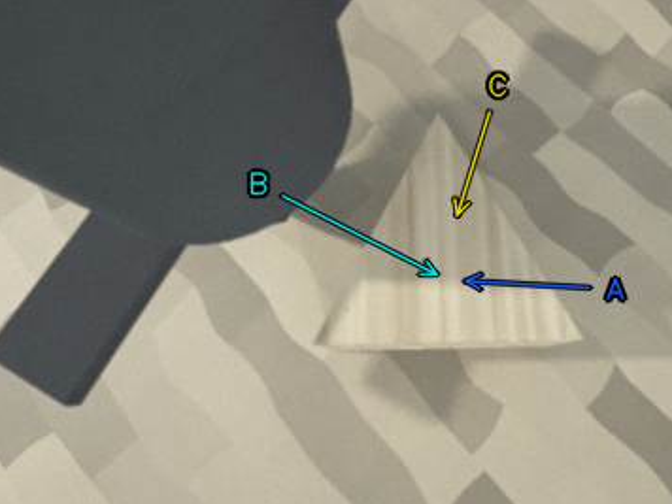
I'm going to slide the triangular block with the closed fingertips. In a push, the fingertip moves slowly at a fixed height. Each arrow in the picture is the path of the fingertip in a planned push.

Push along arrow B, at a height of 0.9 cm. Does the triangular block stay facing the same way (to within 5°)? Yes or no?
Yes

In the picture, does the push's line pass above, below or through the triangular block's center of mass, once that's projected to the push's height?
Through it

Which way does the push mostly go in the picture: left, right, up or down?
right

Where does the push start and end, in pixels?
From (282, 195) to (436, 274)
